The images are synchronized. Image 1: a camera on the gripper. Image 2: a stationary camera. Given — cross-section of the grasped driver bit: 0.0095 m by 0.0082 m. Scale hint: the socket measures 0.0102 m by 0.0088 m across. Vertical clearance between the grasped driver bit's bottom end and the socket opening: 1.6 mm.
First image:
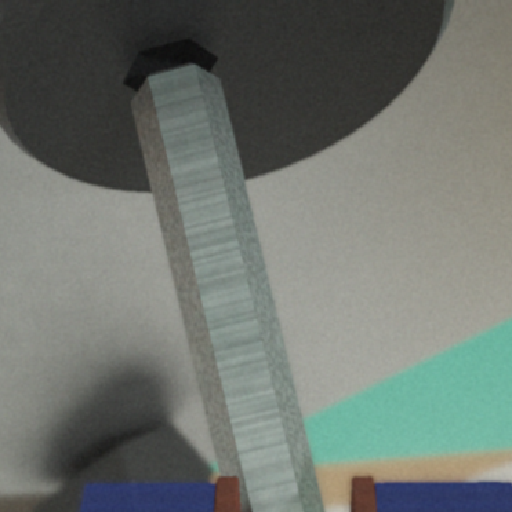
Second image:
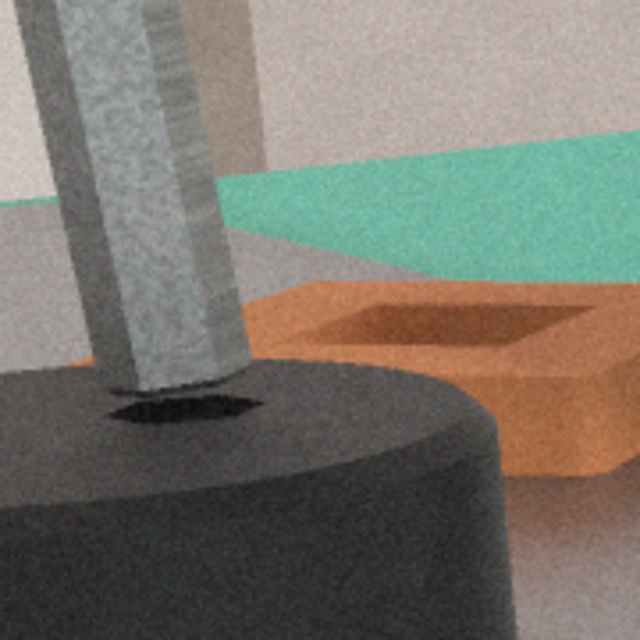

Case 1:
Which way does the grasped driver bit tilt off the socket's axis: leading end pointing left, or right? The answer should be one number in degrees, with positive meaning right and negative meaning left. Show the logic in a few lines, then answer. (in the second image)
Leading end at [179, 384]
20 mm back along its center line: [109, 62]
If it were straight, that would be at [139, 59]
The difference has a component of 29.9 px left
At about 17.05 px/mm, that's 29.9 / 17.05 = 1.8 mm
Its back end leans asin(1.8 / 20) = 5° that way, so its leading end points right
So: +5
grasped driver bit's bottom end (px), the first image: [173, 85]
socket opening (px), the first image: [170, 70]
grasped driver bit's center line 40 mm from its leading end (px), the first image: [264, 461]
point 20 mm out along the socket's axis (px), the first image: [209, 251]
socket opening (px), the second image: [185, 409]
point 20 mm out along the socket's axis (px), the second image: [145, 86]
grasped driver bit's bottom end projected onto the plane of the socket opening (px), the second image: [182, 409]
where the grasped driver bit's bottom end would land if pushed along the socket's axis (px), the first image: [170, 71]
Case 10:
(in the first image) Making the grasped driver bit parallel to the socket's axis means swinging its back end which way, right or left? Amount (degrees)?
left, 1 deg
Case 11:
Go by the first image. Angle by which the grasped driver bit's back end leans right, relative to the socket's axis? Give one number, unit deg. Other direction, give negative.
+1
